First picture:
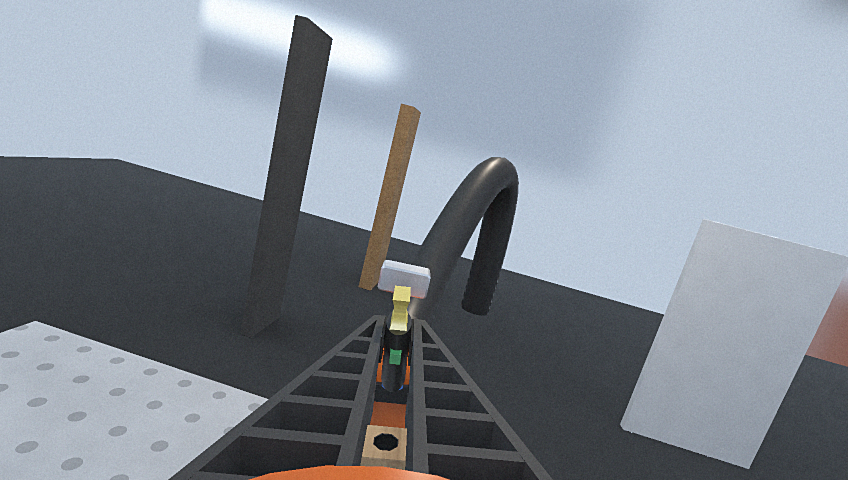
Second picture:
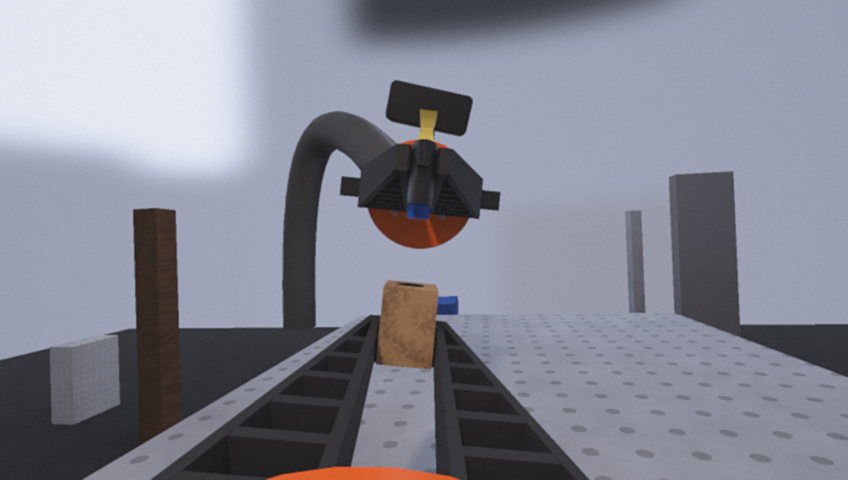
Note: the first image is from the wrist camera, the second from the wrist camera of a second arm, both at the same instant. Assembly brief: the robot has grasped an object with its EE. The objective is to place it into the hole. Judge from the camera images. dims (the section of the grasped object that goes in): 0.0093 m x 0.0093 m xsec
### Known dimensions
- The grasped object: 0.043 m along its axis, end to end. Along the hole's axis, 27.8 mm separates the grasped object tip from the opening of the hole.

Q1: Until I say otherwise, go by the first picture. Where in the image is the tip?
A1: [392, 385]
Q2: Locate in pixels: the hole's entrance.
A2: [385, 441]
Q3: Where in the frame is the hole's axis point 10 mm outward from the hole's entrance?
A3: [388, 422]
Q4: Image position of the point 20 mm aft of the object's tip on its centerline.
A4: [396, 343]
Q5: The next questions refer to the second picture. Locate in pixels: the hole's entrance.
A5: [411, 284]
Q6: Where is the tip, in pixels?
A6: [417, 218]
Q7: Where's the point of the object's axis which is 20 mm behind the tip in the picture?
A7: [422, 171]
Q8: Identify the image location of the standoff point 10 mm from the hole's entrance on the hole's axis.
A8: [413, 261]
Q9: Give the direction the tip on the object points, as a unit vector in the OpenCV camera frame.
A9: [-0.10, 0.99, 0.00]
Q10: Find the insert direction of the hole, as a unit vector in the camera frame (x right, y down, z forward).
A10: [-0.10, 1.00, 0.00]
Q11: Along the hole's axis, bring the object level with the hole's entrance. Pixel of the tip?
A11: [411, 284]
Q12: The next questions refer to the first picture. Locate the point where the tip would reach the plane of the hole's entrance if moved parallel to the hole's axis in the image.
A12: [386, 440]
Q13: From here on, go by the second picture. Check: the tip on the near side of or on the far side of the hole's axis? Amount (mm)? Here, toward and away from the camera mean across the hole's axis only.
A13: 0.7 mm to the near side
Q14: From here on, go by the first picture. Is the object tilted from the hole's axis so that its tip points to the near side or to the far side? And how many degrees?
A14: 0 degrees
